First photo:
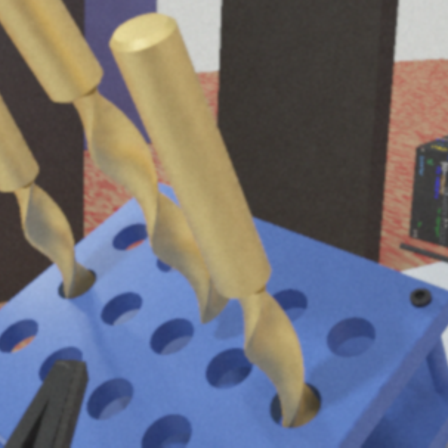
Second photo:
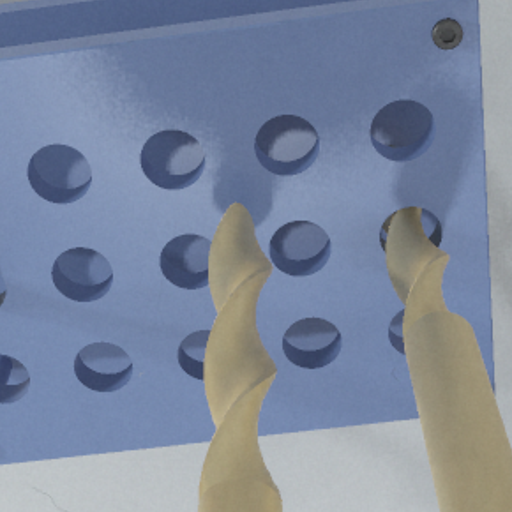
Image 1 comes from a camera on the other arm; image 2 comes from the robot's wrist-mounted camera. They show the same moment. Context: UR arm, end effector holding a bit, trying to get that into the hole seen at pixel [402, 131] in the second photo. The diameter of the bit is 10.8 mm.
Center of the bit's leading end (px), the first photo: (216, 306)
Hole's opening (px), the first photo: (351, 336)
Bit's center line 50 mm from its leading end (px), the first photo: (119, 151)
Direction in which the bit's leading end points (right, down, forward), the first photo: [0.34, 0.76, 0.55]
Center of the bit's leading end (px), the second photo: (240, 229)
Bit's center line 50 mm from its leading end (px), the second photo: (240, 417)
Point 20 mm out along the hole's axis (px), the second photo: (417, 176)
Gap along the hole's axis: 6.9 mm
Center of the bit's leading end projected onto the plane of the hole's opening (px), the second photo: (240, 212)
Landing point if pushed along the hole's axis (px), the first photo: (225, 326)
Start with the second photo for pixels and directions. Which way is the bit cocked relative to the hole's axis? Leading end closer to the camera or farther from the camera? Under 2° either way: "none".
Closer
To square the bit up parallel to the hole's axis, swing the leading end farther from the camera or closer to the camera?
Farther
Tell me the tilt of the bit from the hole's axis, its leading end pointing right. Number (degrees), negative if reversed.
0.8
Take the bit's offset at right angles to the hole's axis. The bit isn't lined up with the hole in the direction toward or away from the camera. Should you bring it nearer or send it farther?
Nearer
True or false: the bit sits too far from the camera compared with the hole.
True
